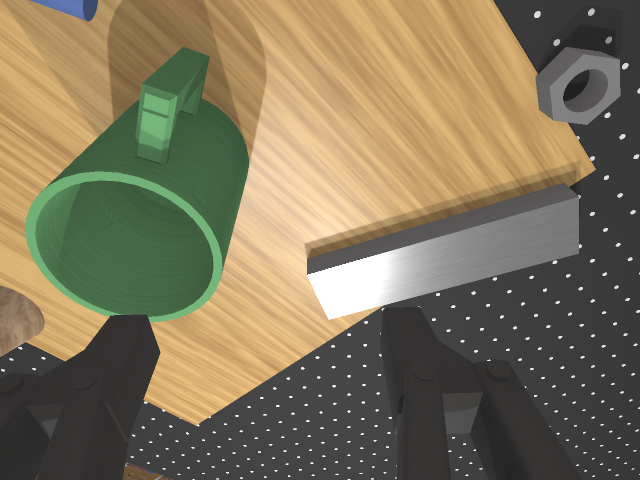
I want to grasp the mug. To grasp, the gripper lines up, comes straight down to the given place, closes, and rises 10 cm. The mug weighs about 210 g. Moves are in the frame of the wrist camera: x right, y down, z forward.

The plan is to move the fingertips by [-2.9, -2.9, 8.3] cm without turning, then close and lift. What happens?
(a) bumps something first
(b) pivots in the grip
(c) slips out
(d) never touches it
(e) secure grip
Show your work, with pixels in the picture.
Open fingertips: [160, 228] and [290, 224]
Their height above the table: 6.8 cm
Way in: clear.
The fingers overlap it by 2.5 cm from their tips.
Width at the pads: 0.5 cm
Once gripped, the pads press on it about 5° from head-on.
Weight: about 210 g
Center of mass: [165, 181], 3.4 cm horizontally from the middle of where it's gripped
The pads can hold that.
Answer: e
